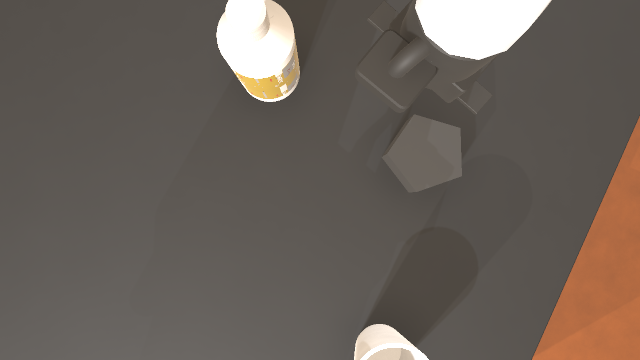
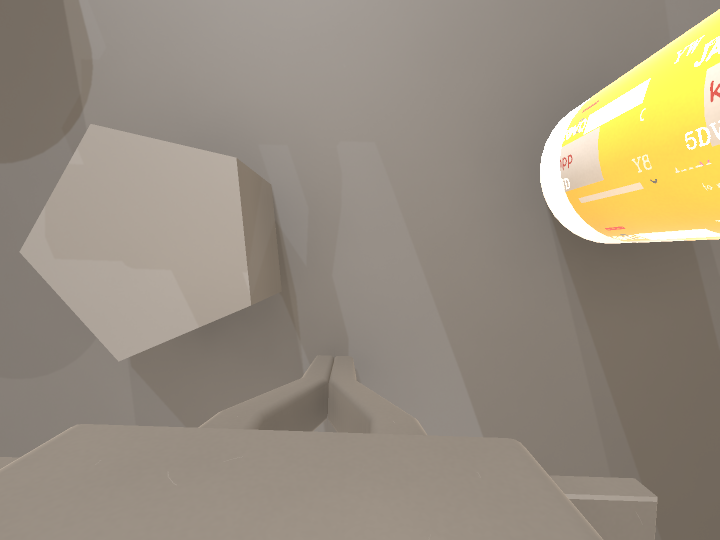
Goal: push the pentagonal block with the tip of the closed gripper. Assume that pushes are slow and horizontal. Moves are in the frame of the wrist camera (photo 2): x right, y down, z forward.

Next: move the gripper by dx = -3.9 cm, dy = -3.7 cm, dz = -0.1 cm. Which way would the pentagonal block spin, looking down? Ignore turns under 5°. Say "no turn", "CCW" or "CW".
no turn

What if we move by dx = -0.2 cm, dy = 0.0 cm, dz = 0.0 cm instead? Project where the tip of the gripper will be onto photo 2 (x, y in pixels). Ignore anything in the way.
[329, 373]

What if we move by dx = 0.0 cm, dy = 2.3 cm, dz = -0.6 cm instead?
[332, 435]

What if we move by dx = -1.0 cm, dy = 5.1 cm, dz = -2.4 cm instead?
[299, 538]
